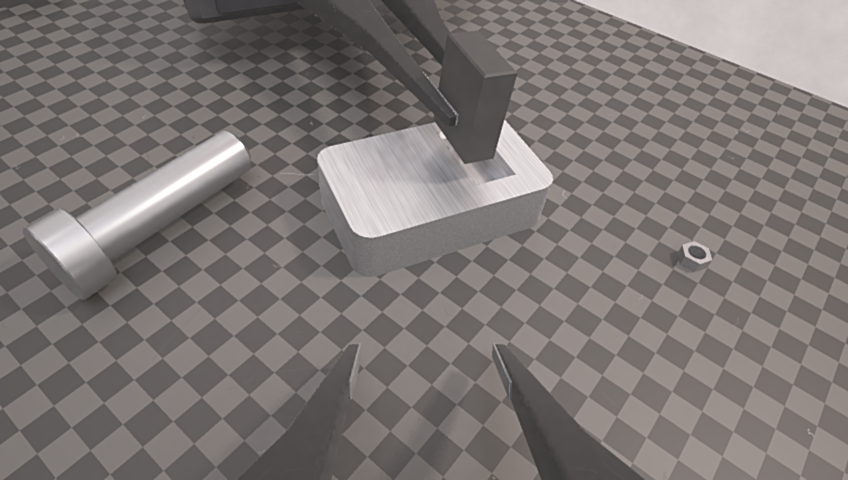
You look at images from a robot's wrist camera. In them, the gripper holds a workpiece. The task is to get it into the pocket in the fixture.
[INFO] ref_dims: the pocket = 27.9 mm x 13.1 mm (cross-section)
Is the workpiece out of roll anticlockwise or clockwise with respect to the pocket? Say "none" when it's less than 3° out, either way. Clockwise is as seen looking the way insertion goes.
none
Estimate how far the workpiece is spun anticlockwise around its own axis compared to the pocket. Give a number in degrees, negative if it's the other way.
-2
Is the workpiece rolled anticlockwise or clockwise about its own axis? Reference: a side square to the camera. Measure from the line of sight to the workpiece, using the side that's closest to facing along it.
Anticlockwise
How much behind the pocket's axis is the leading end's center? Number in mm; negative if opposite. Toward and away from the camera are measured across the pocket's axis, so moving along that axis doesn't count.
-4.7
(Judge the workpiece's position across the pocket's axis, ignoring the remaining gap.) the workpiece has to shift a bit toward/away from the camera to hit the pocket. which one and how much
away, 4.7 mm
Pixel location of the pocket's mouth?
[475, 153]
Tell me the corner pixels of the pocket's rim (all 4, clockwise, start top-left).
[443, 134], [473, 127], [509, 172], [477, 180]
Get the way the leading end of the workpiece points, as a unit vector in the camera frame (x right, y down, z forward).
[-0.11, 0.67, 0.73]
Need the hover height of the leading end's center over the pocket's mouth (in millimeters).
8.7 mm
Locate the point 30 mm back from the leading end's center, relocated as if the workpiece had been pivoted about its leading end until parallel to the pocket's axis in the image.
[474, 65]
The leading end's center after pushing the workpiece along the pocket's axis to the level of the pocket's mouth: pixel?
[459, 158]
